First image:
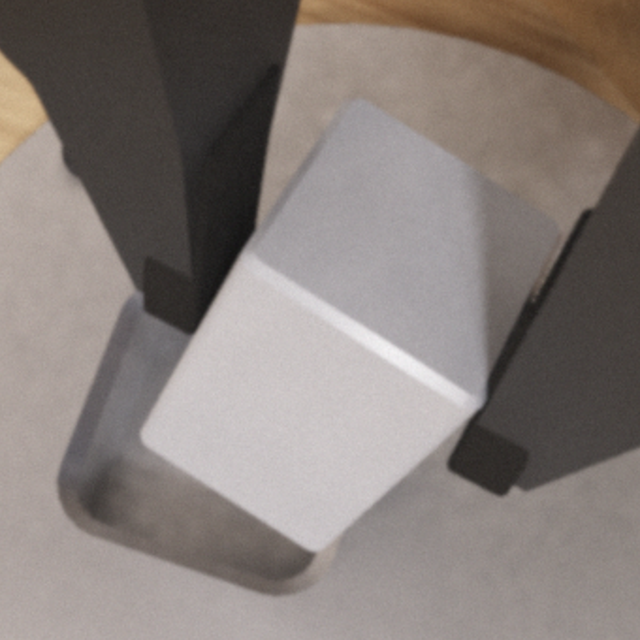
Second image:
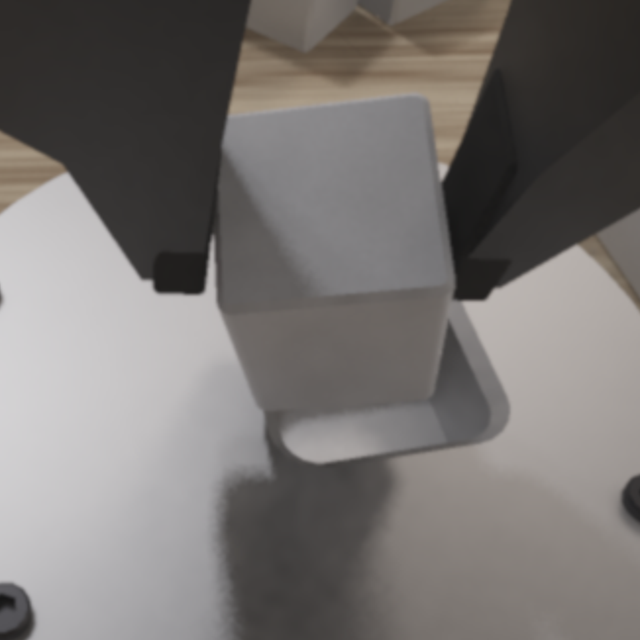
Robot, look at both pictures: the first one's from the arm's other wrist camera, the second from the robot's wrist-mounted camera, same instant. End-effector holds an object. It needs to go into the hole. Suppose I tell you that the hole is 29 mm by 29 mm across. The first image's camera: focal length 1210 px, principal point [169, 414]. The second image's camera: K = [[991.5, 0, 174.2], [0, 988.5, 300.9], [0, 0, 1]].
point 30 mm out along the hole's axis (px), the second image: [408, 199]
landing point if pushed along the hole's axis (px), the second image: [328, 362]
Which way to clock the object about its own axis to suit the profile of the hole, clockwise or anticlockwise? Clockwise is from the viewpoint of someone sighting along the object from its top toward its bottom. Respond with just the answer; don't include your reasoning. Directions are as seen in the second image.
anticlockwise
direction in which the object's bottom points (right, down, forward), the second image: [0.18, 0.37, 0.91]
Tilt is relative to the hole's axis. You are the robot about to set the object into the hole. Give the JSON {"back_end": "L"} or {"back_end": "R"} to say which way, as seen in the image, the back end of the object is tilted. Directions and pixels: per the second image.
{"back_end": "L"}
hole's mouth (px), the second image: [366, 354]
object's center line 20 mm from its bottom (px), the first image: [341, 332]
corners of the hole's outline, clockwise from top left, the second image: [241, 289], [430, 264], [506, 425], [292, 459]
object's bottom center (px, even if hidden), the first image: [272, 421]
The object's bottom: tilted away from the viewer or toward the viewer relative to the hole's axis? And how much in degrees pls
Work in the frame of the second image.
away, 20 degrees
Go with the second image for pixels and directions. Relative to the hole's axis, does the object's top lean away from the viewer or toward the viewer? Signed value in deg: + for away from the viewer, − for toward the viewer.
-20
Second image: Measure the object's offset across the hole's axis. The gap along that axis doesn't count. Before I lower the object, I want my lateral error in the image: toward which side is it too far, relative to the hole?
The left.
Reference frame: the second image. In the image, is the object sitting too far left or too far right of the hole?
Left
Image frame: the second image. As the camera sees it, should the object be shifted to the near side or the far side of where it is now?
the far side
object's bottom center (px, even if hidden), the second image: [336, 324]
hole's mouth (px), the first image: [223, 430]
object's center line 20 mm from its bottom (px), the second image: [330, 262]
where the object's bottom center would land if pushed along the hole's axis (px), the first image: [271, 441]
